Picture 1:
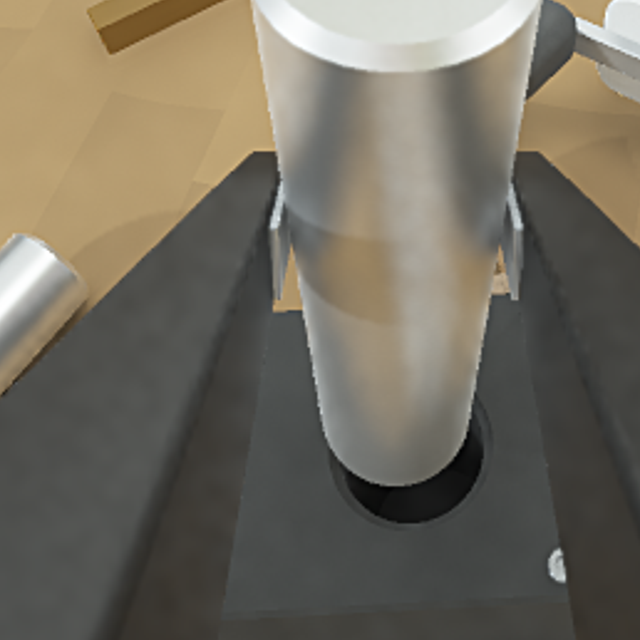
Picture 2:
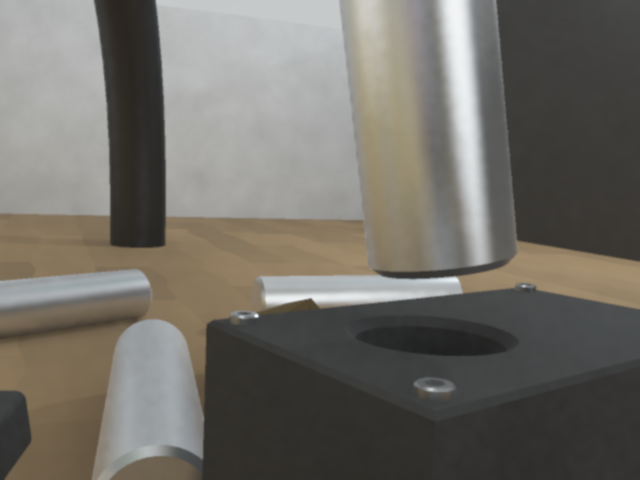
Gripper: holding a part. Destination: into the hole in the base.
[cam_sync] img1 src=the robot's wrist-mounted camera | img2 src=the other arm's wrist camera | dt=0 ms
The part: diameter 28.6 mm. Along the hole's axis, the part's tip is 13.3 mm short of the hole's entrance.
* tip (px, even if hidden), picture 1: [395, 411]
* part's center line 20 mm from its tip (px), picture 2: [432, 163]
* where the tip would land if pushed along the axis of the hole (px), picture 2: [438, 333]
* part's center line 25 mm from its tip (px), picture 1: [395, 362]
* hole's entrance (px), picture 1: [410, 443]
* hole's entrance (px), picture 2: [430, 333]
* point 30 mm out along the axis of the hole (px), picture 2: [439, 180]
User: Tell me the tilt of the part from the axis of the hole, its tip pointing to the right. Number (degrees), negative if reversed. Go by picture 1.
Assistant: -6
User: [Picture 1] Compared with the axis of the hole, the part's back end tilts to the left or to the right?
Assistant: right
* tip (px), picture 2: [442, 266]
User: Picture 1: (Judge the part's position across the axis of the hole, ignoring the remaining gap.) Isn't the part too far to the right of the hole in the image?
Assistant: No
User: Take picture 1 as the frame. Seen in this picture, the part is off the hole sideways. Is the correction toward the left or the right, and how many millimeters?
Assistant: Toward the right, 0.9 mm
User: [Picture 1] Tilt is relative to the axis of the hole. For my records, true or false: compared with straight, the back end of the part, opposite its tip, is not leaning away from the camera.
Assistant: True
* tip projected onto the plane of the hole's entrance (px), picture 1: [404, 439]
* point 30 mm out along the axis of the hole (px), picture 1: [389, 376]
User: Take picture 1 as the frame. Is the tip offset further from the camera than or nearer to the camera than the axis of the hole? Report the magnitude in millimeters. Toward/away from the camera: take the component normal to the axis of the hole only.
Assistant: 1.3 mm further
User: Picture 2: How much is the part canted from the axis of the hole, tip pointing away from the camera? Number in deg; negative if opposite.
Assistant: 2
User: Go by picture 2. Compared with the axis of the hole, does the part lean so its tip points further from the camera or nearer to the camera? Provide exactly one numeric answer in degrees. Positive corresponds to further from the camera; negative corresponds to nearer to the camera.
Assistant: 2
